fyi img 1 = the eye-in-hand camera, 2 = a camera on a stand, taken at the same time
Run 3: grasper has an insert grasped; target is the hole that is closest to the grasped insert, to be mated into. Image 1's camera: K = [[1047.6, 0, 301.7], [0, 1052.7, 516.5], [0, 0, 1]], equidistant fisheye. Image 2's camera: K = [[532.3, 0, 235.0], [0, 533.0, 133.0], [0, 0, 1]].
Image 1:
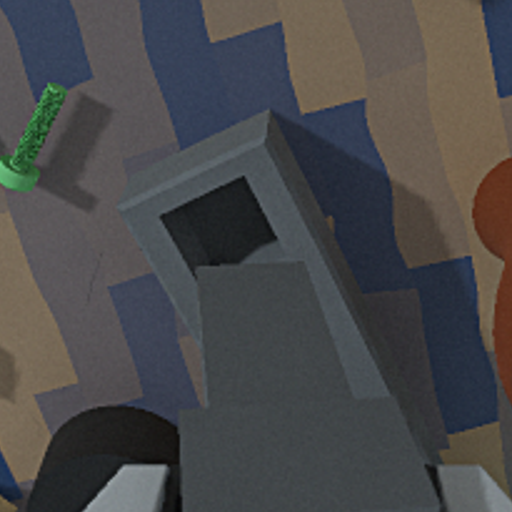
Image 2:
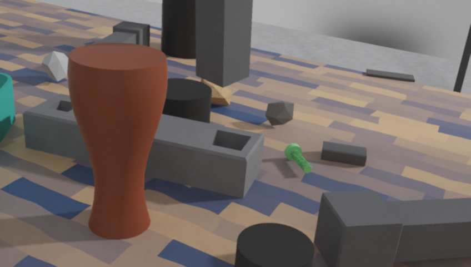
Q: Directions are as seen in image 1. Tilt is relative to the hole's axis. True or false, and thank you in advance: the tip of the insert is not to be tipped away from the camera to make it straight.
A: True

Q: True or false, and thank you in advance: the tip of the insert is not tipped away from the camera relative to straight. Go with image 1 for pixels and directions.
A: False

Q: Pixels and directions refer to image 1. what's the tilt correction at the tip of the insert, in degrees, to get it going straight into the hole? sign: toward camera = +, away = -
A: +4°

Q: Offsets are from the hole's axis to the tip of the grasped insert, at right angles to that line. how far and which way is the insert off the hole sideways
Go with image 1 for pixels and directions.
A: 8.8 mm right

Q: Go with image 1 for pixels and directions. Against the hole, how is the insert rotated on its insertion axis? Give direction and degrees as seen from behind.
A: Clockwise 25°

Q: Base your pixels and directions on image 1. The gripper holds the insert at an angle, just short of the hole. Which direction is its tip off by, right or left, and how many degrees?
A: Left, 6 degrees

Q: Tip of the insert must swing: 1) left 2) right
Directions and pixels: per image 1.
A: 2

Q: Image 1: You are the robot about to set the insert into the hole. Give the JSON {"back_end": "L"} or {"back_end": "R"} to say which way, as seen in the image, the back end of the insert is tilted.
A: {"back_end": "R"}
